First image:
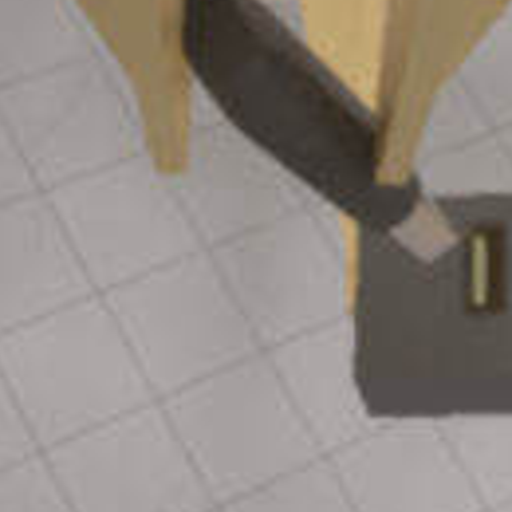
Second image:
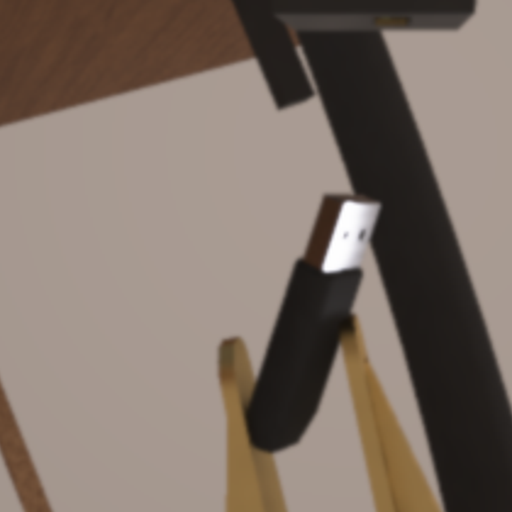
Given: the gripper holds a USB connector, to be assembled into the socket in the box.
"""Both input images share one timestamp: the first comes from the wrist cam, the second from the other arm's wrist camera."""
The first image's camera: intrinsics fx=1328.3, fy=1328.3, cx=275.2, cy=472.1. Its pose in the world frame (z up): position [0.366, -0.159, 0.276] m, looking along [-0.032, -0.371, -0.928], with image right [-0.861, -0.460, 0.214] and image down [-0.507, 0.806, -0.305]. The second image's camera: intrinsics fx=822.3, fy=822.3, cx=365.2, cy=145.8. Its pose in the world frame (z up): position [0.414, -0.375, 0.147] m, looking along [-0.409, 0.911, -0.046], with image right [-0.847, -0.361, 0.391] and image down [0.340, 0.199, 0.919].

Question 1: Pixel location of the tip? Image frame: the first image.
[418, 213]

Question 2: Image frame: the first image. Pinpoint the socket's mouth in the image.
[485, 268]

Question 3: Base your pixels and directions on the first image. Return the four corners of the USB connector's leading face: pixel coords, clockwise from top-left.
[379, 187], [410, 163], [459, 240], [426, 264]

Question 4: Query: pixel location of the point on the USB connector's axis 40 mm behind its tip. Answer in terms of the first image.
[237, 55]

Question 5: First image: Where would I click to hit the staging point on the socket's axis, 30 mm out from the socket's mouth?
[473, 165]

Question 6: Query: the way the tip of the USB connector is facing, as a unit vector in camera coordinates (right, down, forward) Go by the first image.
[0.49, 0.18, 0.85]

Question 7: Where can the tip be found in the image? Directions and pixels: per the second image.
[353, 198]

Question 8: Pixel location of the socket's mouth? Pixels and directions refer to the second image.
[391, 21]

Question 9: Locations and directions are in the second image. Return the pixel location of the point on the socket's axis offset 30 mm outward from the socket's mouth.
[390, 208]

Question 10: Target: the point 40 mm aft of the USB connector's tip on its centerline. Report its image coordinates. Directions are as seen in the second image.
[281, 415]

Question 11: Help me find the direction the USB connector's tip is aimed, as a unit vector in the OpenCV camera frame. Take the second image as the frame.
[0.31, -0.94, -0.10]

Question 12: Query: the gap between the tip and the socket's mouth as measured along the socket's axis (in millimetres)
28.9 mm

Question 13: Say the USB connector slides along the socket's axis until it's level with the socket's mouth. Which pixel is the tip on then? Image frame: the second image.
[353, 24]

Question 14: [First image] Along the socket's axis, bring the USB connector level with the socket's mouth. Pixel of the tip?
[438, 304]

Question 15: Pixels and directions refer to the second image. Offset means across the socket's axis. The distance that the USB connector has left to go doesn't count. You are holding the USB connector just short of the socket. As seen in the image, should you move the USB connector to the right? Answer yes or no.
Yes

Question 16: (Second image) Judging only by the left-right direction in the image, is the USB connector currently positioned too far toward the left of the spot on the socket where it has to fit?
Yes

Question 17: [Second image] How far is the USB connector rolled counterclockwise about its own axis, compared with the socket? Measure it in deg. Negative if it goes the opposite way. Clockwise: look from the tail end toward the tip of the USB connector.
30.0

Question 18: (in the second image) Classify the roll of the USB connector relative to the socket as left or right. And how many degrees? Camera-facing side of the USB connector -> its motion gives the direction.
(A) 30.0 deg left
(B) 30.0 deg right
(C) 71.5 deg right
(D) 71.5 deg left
A

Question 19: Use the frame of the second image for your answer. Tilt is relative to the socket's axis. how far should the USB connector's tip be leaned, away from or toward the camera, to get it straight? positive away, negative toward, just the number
+2.9°

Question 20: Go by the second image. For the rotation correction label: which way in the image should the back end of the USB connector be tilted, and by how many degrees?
Right, 18.1°

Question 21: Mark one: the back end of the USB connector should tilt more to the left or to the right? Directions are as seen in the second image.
right

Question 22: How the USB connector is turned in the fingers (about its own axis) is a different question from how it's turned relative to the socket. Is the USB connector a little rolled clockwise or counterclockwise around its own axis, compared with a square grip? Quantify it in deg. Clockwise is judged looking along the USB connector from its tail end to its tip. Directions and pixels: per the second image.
counterclockwise, 30.8 deg

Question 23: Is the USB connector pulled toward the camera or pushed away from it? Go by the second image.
pushed

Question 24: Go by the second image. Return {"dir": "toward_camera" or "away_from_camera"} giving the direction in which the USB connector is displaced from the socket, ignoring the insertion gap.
{"dir": "away_from_camera"}
